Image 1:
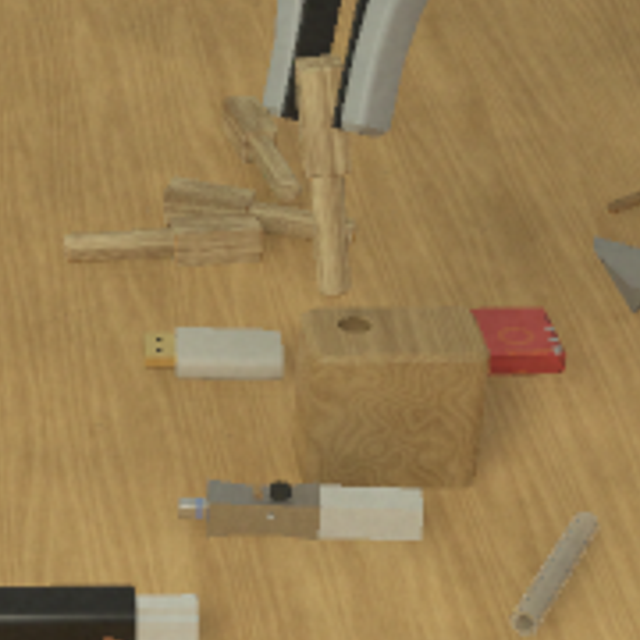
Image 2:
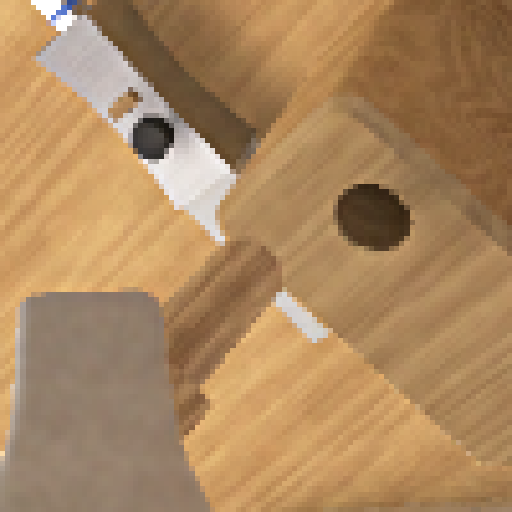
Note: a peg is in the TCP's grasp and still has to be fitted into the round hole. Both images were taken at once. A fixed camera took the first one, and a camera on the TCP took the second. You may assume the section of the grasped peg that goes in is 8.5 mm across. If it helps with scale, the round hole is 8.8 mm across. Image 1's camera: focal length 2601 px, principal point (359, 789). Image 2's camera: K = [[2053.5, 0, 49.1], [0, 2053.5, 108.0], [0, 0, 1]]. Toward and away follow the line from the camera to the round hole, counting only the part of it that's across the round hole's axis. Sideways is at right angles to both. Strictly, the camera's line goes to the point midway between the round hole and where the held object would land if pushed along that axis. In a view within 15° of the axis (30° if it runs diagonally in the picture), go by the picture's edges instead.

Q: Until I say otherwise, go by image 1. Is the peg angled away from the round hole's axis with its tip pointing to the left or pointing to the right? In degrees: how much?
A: 8 degrees right

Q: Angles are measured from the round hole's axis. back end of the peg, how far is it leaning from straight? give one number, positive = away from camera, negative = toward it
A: +6°

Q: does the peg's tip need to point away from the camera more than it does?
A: yes

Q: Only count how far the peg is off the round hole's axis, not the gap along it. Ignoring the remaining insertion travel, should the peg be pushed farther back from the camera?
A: Yes.

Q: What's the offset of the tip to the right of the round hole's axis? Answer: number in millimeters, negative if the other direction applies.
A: -5.9
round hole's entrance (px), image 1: (354, 324)
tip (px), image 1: (334, 293)
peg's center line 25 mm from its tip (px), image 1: (328, 199)
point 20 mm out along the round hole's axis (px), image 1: (360, 255)
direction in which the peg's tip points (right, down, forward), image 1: [0.06, 0.84, 0.54]
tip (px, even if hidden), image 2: (250, 268)
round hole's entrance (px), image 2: (372, 219)
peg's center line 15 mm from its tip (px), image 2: (202, 321)
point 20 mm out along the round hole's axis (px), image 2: (319, 313)
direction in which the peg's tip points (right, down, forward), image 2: [0.42, -0.31, 0.86]
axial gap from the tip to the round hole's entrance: 13.1 mm
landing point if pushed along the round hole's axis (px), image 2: (287, 210)
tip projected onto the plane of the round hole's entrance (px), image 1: (330, 338)
